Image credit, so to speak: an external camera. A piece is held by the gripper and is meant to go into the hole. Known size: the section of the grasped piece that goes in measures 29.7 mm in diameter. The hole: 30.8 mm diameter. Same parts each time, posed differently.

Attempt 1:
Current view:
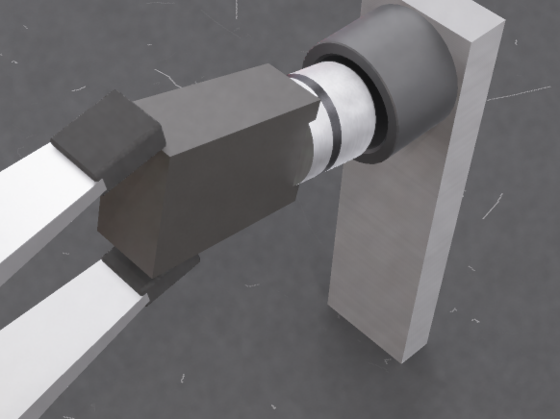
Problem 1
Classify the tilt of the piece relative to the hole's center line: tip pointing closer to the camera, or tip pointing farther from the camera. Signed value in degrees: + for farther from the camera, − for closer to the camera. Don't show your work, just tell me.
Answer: 10
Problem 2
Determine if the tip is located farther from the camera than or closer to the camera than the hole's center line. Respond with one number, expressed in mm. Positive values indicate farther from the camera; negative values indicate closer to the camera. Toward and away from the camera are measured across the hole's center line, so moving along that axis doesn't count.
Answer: -2
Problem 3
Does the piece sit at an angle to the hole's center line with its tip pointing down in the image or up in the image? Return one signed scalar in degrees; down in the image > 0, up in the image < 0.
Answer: 7
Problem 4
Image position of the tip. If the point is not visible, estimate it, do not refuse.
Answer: (338, 110)
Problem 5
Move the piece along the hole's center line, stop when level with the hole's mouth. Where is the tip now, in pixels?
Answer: (350, 102)
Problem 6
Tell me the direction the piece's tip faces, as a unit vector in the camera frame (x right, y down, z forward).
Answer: [0.72, -0.40, 0.57]

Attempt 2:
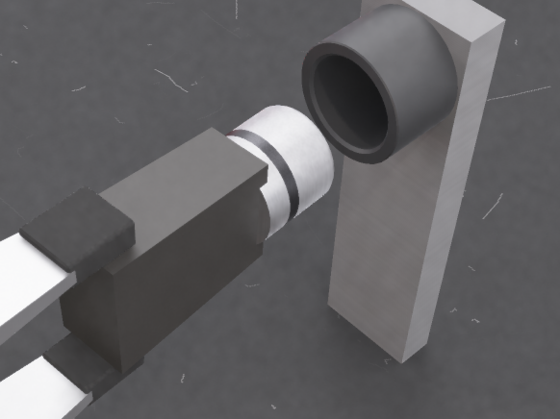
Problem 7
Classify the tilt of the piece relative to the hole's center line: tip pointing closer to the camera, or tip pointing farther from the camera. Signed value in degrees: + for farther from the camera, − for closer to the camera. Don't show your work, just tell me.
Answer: 4
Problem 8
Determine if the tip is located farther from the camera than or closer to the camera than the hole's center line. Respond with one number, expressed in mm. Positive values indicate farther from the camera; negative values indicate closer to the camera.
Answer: -6
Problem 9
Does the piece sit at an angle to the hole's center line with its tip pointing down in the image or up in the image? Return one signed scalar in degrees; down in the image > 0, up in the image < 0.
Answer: -2
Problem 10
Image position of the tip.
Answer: (296, 150)
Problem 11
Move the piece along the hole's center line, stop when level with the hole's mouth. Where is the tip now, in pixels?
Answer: (362, 107)
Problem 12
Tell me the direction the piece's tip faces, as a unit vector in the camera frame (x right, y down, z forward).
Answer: [0.69, -0.56, 0.46]

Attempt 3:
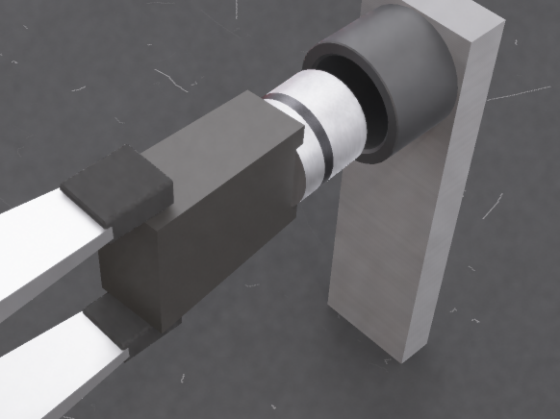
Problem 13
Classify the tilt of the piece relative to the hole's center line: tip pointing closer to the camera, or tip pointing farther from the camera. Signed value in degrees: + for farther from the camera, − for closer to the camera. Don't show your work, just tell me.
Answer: 4
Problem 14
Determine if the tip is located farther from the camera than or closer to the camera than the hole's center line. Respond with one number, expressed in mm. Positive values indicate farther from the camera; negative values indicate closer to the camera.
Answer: -8
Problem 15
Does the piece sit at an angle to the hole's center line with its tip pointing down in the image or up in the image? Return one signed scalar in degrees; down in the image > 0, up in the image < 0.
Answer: -3
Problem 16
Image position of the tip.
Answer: (328, 115)
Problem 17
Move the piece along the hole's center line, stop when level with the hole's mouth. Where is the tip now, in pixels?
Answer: (359, 94)
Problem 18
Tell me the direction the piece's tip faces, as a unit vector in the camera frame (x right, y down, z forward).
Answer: [0.68, -0.57, 0.46]

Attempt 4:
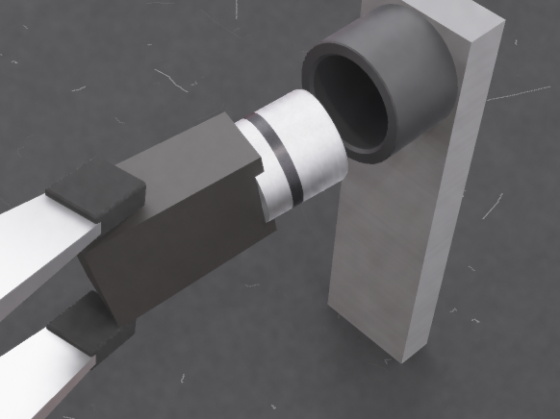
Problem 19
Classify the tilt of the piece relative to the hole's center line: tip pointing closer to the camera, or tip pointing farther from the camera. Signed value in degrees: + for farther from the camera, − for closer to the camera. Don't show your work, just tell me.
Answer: -17
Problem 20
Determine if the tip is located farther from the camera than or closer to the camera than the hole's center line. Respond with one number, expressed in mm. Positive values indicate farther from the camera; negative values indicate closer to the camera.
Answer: -1
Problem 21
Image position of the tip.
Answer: (322, 133)
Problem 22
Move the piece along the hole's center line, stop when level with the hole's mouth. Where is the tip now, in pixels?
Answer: (354, 111)
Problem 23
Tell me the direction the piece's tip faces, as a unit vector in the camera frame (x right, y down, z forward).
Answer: [0.86, -0.50, 0.13]
